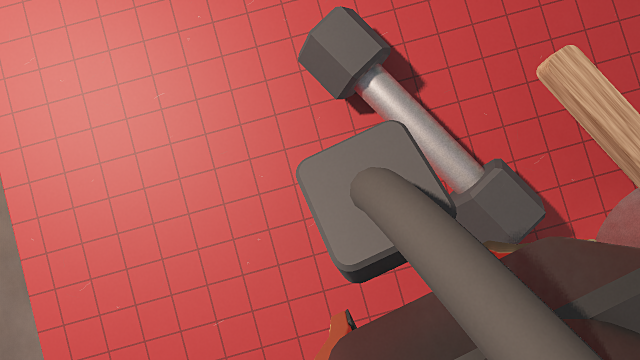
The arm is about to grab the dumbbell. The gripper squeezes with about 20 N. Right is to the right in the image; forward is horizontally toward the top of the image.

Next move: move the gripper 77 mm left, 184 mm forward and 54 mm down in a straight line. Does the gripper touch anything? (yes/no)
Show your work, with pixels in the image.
Path of the gripper's tip: (419, 297) to (286, 10)
Height above the table: 73 mm to 19 mm
After 129 mm, a finger hits the dumbbell at (375, 60).
Answer: yes
